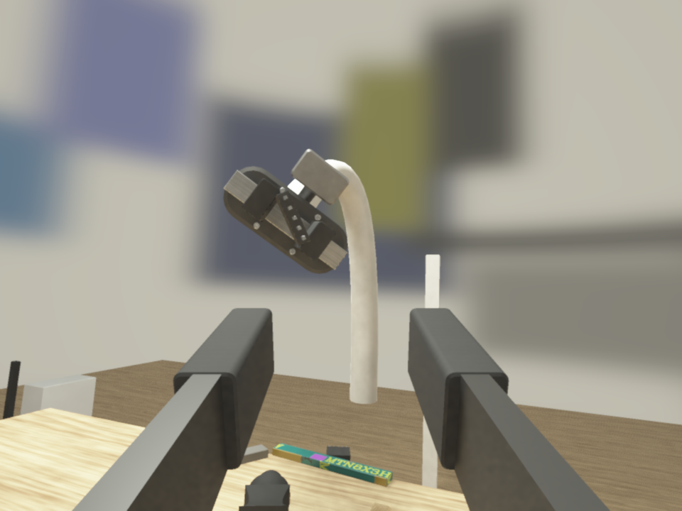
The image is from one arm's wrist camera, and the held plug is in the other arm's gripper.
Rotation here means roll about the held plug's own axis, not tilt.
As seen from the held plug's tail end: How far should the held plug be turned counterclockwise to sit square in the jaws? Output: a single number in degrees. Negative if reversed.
-29.3
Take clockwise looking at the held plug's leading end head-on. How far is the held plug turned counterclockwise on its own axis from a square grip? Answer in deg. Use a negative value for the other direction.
-29.3
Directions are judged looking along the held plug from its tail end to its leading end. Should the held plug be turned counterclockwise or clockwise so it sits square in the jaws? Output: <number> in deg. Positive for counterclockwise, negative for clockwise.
-29.3
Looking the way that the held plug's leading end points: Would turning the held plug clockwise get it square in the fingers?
Yes
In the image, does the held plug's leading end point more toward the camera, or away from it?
Toward
